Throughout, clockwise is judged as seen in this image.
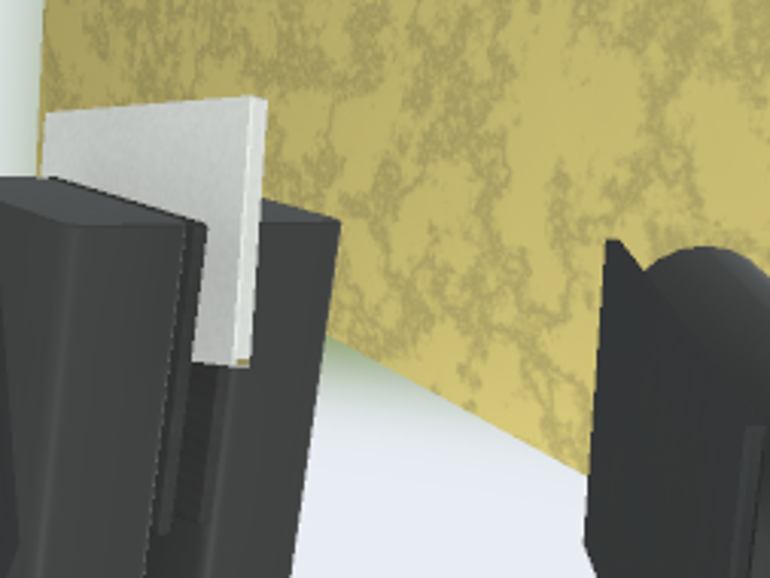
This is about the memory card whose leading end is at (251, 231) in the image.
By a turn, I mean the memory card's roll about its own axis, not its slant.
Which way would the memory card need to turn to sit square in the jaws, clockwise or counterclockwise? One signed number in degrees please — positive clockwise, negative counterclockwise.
-6
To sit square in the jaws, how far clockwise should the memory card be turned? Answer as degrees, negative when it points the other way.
-6
